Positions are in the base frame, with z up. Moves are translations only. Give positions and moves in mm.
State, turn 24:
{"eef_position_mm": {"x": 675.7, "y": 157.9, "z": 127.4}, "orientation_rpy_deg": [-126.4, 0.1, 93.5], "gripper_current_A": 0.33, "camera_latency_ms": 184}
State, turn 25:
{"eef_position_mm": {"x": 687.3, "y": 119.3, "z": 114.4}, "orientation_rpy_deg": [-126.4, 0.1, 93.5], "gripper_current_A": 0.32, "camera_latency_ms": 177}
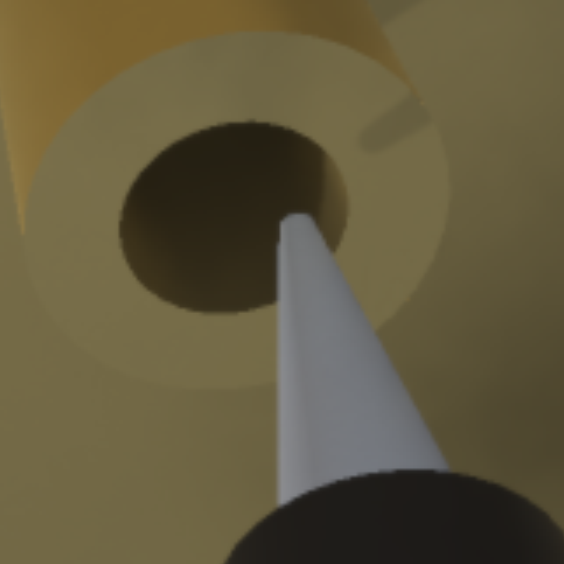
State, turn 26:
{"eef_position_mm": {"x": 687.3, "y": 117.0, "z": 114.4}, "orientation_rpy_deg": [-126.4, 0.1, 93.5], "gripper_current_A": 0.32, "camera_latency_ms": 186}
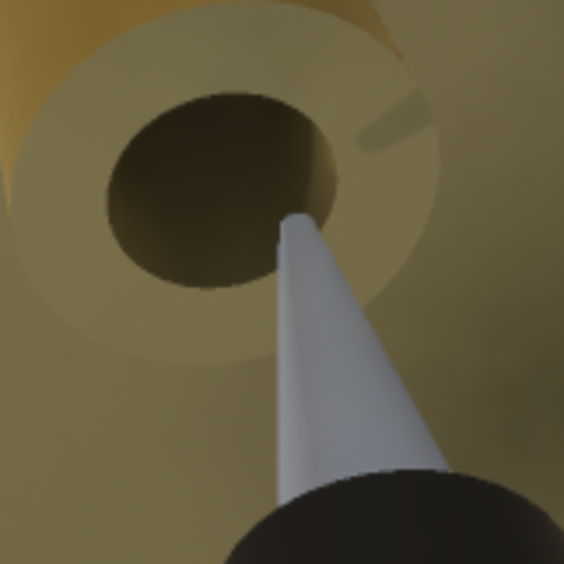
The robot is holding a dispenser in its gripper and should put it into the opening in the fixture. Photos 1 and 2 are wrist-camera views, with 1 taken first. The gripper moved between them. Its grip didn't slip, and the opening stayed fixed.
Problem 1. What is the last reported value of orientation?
[-126.4, 0.1, 93.5]
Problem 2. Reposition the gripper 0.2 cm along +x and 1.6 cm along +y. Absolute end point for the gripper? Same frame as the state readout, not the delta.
{"x": 689.3, "y": 133.0, "z": 114.4}
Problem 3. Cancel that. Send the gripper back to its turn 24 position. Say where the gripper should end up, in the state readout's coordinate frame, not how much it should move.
{"x": 675.7, "y": 157.9, "z": 127.4}
